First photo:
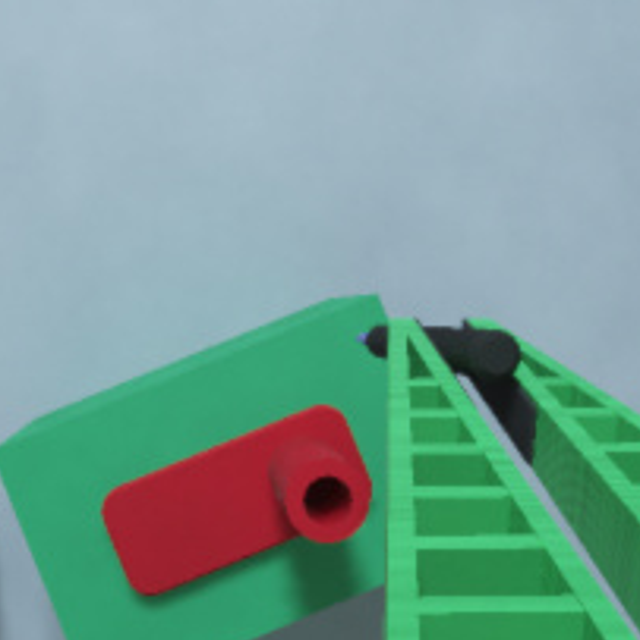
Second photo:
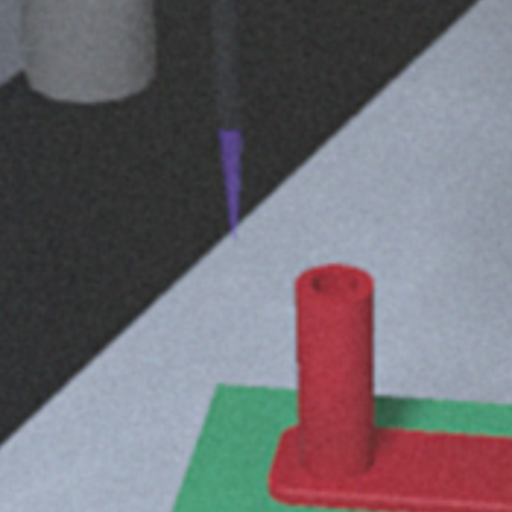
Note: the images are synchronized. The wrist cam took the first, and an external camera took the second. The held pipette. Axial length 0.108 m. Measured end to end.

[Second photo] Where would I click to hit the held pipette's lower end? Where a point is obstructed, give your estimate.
(235, 239)
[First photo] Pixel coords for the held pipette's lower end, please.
(358, 338)
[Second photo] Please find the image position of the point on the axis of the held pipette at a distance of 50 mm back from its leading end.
(226, 40)
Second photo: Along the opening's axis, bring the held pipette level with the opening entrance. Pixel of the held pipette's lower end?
(239, 354)
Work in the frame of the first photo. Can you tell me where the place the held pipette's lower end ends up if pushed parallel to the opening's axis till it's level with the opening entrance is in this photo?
(337, 335)
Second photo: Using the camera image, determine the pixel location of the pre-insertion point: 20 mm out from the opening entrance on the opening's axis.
(333, 214)
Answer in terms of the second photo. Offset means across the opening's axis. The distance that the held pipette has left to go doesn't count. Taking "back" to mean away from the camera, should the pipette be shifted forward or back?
back
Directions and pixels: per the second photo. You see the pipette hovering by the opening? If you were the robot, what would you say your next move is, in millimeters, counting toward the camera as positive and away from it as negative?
-32 mm
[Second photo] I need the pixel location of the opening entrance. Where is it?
(334, 283)
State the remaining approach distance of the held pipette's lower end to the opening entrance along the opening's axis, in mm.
31 mm
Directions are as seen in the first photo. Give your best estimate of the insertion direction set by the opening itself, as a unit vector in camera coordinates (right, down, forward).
[-0.03, 0.03, 1.00]
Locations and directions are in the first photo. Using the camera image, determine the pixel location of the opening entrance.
(327, 500)
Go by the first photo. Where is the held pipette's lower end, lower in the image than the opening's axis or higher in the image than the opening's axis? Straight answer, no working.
higher
